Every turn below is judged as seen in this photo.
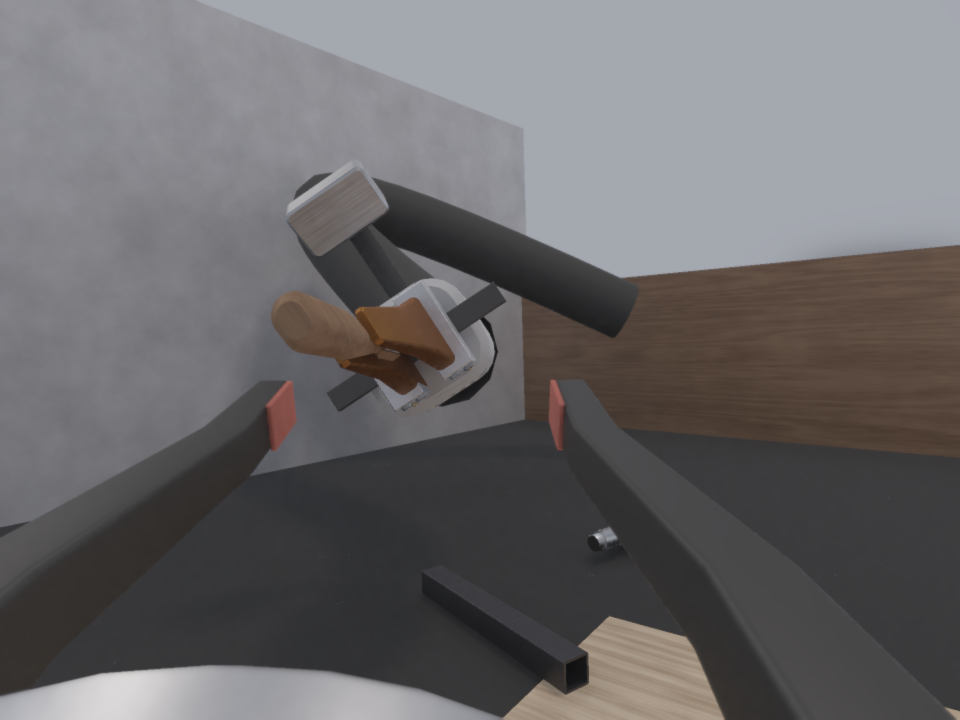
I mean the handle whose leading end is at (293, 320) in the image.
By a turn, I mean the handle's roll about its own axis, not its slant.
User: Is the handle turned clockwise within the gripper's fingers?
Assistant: No
